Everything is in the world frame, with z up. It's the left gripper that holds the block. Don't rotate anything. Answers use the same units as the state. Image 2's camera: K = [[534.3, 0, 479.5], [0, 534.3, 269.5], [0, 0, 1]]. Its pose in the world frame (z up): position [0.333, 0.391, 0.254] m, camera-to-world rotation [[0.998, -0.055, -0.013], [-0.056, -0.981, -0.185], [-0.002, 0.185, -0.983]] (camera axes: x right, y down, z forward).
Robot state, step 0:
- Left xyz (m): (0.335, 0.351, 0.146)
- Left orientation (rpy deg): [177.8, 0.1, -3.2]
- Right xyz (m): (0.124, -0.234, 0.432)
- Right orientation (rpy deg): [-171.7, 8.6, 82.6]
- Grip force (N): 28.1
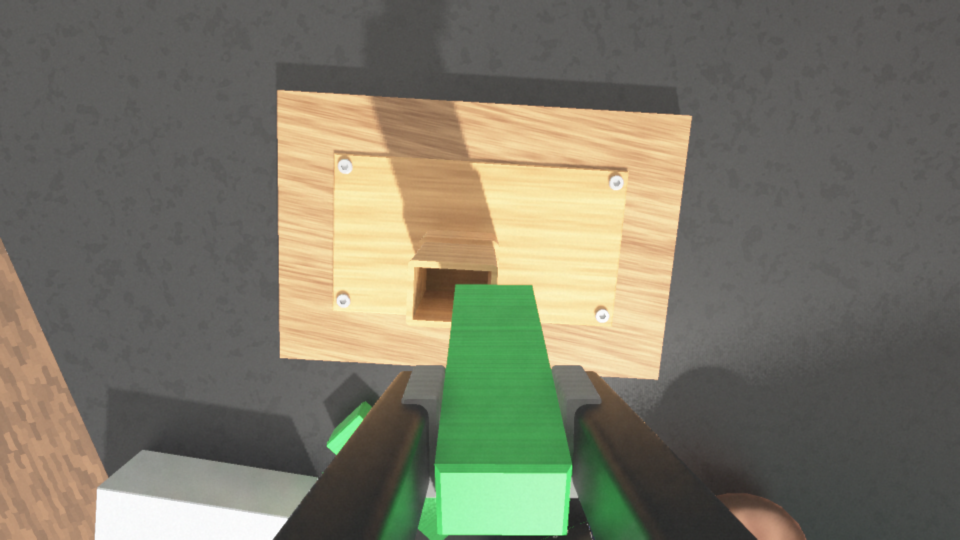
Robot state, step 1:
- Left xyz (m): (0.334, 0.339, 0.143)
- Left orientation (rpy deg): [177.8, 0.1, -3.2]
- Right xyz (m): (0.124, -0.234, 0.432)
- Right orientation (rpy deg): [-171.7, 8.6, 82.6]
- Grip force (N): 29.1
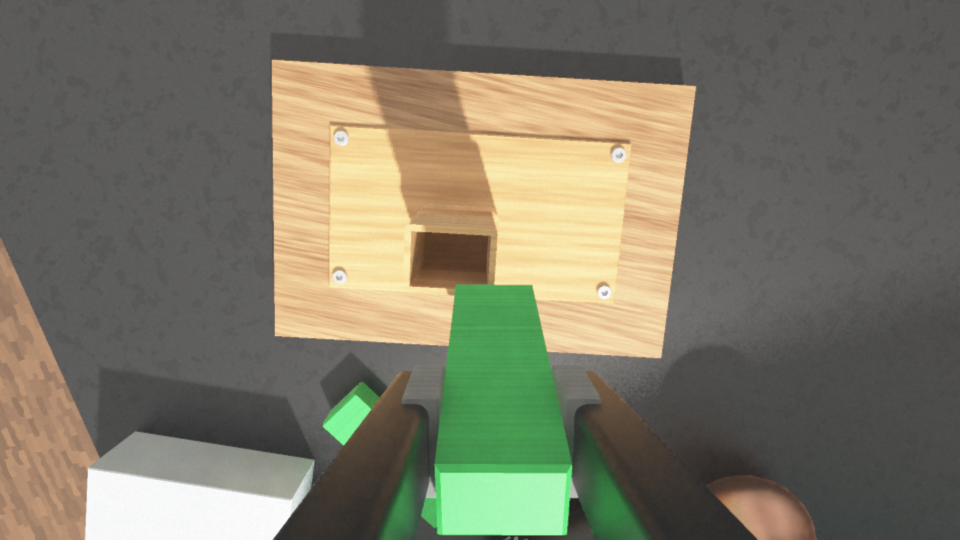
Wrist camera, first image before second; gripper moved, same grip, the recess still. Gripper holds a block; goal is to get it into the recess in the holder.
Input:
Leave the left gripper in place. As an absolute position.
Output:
(0.334, 0.339, 0.143)
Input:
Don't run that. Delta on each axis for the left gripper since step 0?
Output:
(-0.001, -0.012, -0.003)
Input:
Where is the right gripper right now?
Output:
(0.124, -0.234, 0.432)
